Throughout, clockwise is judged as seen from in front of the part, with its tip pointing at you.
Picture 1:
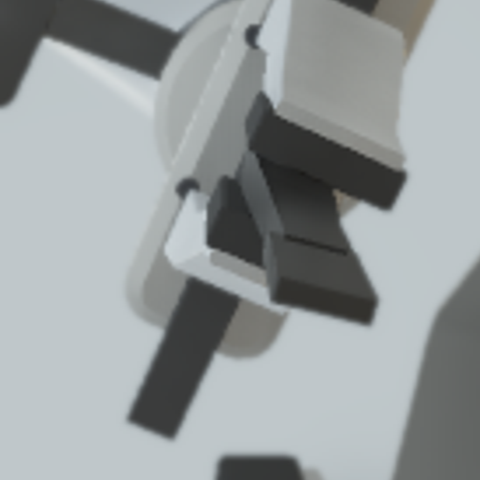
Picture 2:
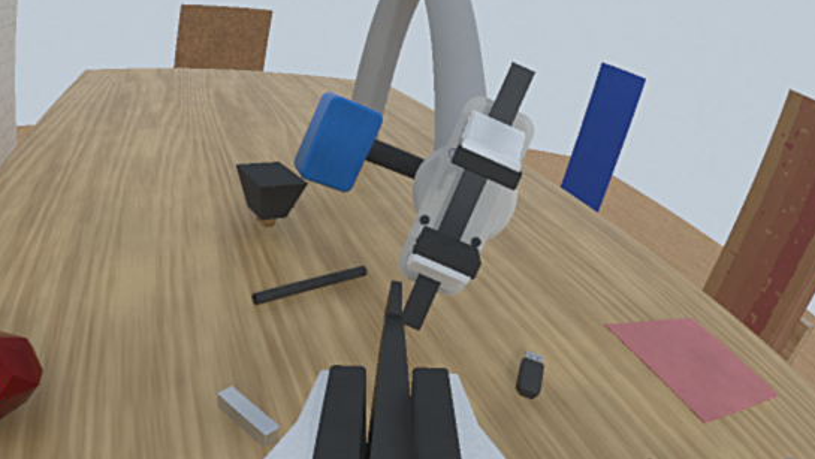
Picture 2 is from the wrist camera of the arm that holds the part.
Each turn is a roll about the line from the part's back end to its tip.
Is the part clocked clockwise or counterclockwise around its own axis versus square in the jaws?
counterclockwise
